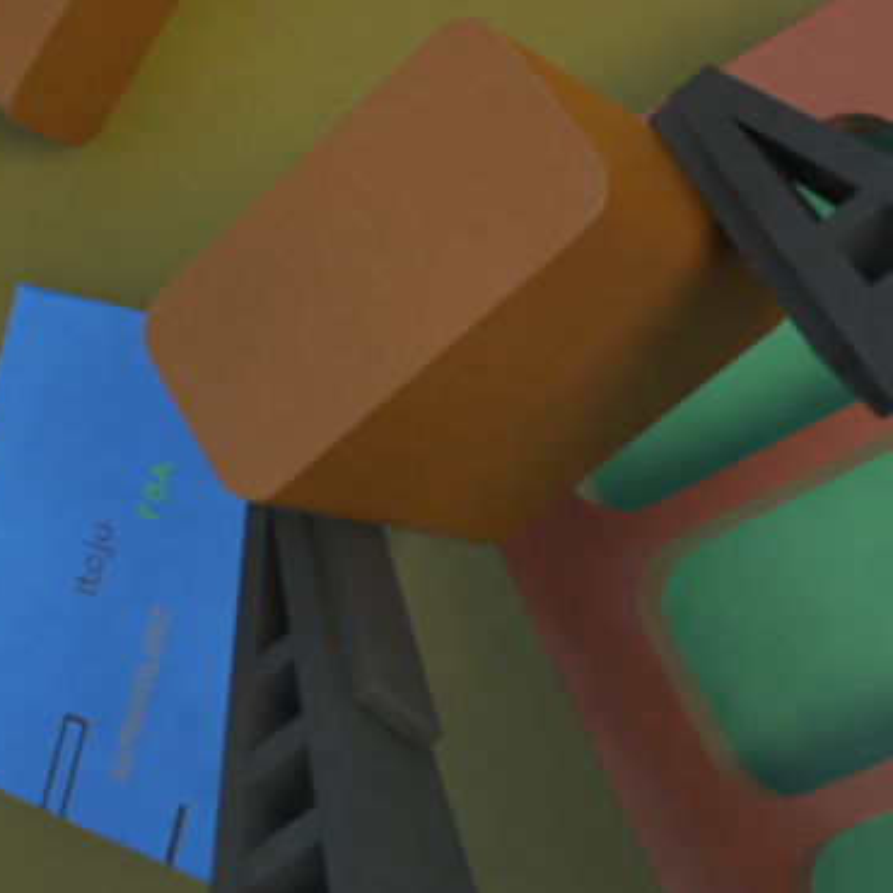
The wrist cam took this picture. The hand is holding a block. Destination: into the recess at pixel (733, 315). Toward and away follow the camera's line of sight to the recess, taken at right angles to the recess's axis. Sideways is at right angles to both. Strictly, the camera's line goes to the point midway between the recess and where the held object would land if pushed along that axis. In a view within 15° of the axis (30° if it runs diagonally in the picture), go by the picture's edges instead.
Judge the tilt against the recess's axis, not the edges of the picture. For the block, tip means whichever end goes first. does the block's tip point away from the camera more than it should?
no
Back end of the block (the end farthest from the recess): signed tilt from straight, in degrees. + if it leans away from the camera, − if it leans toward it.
5.5°
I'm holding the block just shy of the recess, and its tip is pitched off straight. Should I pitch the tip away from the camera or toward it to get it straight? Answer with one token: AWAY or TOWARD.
AWAY
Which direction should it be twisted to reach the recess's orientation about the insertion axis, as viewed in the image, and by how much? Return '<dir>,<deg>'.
clockwise,9.1
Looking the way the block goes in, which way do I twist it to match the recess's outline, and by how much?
Clockwise, 9.1°
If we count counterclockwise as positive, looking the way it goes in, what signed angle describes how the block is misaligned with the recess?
9.1°
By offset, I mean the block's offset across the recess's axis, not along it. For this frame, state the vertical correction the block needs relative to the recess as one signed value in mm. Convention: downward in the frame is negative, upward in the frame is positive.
+9.2 mm
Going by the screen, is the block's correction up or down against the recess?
The correction is up on the screen.
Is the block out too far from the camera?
Yes
